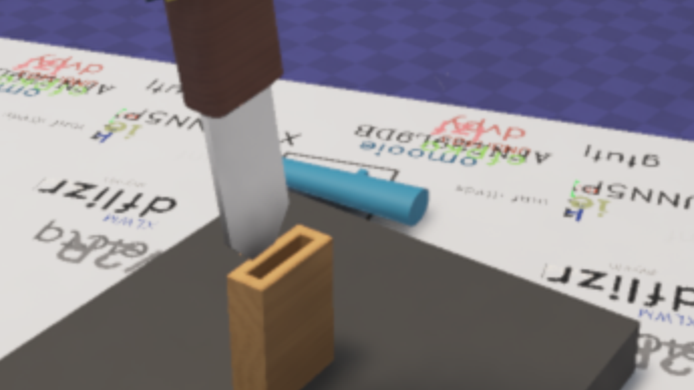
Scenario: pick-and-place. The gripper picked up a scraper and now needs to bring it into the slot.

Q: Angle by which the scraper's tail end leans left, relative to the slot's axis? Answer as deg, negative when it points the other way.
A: 6
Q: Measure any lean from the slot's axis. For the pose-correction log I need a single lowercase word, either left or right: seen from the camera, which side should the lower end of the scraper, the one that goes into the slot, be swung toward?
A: left
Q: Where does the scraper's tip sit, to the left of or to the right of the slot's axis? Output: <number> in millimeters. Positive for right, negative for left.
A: -4.2
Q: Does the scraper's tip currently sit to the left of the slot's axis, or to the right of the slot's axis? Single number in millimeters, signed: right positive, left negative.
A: -4.2
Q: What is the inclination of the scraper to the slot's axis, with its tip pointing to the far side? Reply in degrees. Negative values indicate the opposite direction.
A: 6
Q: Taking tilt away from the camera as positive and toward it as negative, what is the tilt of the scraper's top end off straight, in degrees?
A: -6°
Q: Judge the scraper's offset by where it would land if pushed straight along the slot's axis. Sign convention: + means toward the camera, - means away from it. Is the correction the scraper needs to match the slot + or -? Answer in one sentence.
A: The correction is -.
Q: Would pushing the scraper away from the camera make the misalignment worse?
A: No
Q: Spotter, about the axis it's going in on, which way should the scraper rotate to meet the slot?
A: Counterclockwise
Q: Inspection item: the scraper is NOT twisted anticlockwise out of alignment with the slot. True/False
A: True
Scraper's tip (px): (262, 251)
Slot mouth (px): (281, 255)
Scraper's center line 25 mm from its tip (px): (246, 159)
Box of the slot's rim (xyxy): [245, 232, 314, 278]
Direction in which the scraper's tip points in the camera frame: [0.04, 0.84, 0.55]
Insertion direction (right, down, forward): [-0.04, 0.90, 0.44]
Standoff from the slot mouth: 10.8 mm
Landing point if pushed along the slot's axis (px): (263, 292)
